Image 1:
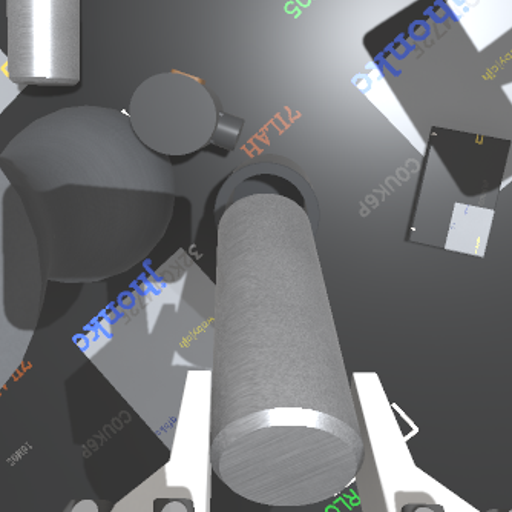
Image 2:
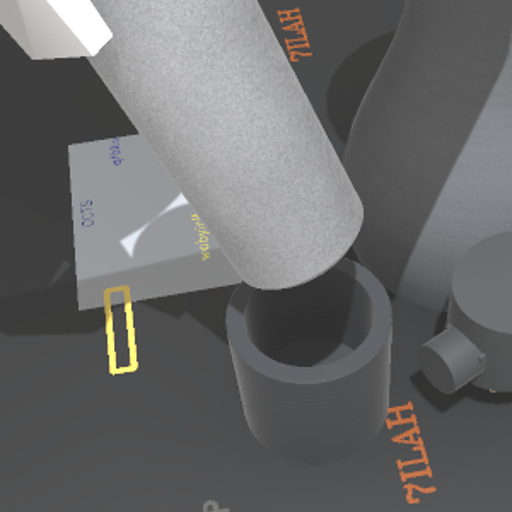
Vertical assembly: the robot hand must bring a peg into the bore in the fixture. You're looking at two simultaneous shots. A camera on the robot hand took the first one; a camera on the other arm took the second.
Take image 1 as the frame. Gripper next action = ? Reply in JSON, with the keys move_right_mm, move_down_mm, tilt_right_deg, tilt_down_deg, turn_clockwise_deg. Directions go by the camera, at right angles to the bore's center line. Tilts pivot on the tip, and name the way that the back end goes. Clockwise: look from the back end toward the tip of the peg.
{"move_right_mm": -0.2, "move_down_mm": 0.2, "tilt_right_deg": -6, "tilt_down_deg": -24, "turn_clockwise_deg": 0}
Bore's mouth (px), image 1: (266, 214)
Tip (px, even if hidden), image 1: (263, 228)
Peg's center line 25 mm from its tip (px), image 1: (268, 280)
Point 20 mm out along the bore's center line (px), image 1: (263, 226)
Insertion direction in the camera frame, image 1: [0.14, -0.06, 0.99]
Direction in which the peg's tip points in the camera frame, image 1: [0.03, -0.45, 0.89]
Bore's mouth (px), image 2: (308, 314)
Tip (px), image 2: (302, 243)
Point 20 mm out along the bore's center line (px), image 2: (303, 258)
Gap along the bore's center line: 25.0 mm
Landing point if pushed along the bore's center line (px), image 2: (308, 314)
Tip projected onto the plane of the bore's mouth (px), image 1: (266, 214)
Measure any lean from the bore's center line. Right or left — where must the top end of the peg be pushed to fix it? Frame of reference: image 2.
It must be pushed to the right.
